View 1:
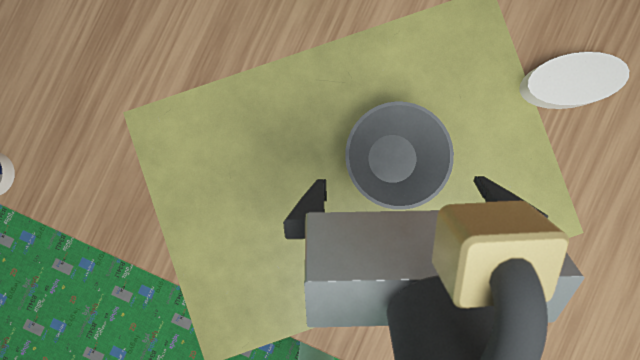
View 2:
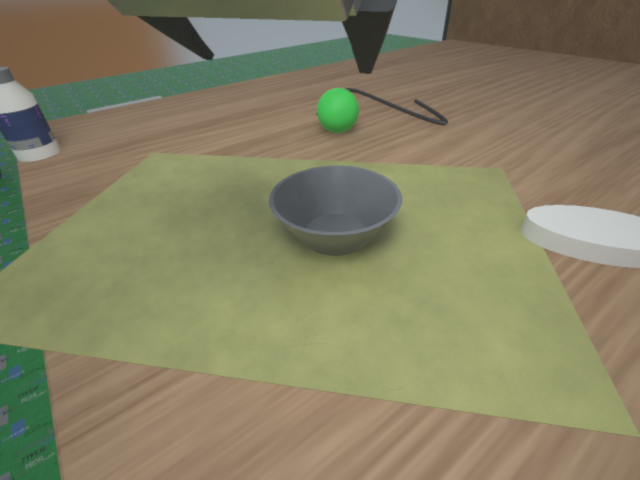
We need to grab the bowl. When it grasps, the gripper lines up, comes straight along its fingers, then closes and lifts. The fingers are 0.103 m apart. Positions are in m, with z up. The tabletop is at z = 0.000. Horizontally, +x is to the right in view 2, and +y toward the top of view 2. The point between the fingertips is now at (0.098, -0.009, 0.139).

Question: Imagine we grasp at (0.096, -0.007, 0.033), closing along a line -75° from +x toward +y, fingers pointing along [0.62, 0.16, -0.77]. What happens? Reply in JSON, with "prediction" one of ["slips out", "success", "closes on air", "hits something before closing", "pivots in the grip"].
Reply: {"prediction": "slips out"}
